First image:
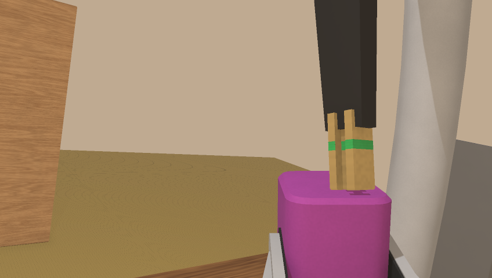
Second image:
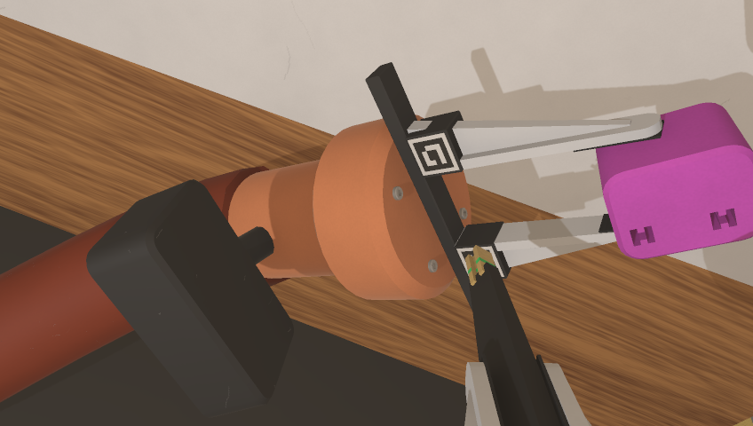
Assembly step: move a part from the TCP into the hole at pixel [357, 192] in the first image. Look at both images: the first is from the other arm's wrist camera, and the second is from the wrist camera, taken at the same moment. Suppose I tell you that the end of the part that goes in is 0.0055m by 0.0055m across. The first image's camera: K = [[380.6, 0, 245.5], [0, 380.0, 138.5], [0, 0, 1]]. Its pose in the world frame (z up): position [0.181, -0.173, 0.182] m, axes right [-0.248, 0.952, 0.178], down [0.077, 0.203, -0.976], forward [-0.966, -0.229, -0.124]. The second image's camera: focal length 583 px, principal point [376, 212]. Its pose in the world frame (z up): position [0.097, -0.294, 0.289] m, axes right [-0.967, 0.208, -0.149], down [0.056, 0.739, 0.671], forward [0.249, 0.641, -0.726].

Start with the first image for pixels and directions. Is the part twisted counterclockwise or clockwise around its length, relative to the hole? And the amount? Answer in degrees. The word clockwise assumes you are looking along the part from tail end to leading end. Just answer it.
Counterclockwise, 35 degrees

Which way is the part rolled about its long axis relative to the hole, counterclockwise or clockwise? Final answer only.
Counterclockwise

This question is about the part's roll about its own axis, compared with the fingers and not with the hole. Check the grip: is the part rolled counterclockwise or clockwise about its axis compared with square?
Clockwise

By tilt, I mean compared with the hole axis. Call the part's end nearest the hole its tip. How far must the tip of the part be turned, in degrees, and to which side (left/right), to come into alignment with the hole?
4 degrees, left

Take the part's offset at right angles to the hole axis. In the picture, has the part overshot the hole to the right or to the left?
It has overshot to the left.

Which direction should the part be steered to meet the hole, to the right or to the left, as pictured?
It should be steered to the right.

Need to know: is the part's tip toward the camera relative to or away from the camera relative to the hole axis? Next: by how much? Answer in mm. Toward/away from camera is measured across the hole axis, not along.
Toward, 46 mm

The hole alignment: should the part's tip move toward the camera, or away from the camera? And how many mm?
Away, 46 mm

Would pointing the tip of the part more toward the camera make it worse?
Yes
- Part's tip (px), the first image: [352, 189]
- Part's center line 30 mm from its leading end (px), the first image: [345, 28]
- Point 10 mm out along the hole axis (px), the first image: [359, 159]
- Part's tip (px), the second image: [478, 255]
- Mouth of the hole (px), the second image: [642, 236]
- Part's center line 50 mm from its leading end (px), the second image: [509, 374]
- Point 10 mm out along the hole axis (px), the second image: [647, 256]
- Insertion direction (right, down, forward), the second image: [0.23, -0.54, 0.81]
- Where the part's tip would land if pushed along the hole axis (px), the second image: [481, 231]
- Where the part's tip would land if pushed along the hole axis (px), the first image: [349, 257]
